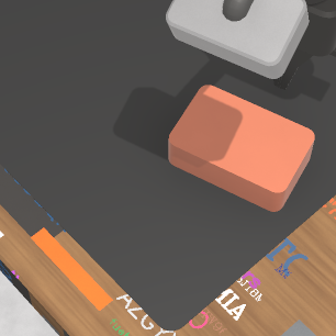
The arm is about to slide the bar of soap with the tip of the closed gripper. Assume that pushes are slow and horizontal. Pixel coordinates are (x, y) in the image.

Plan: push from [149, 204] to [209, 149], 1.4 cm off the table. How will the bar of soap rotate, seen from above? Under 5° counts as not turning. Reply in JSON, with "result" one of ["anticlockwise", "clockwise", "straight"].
{"result": "clockwise"}
